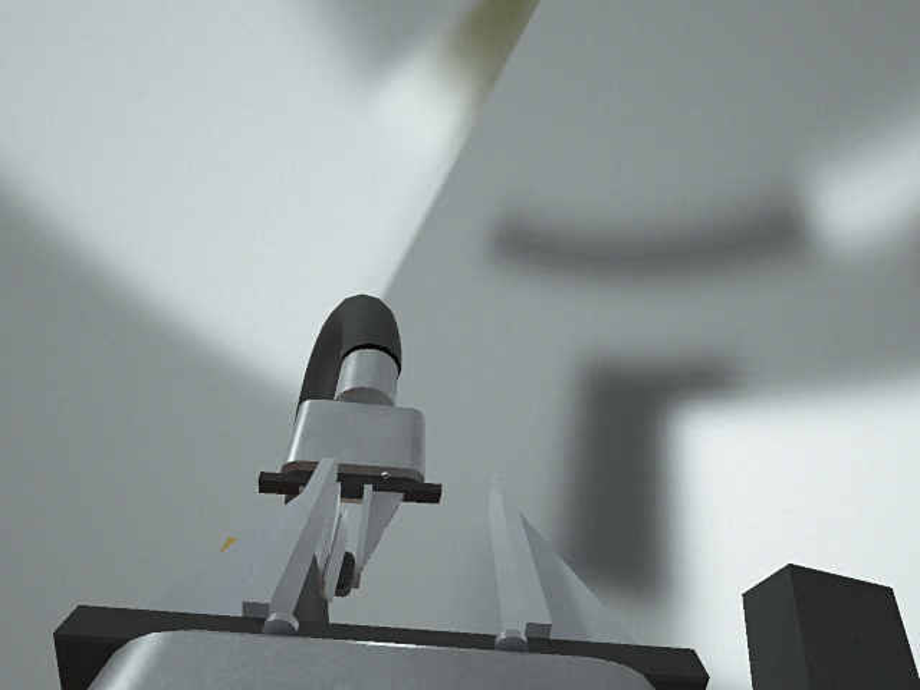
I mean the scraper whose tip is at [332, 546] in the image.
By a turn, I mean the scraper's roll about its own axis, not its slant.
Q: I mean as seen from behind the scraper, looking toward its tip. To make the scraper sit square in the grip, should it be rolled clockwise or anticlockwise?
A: clockwise

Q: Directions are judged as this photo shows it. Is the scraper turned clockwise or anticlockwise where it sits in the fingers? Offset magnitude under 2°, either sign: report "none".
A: clockwise

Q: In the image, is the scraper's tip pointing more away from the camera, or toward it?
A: toward
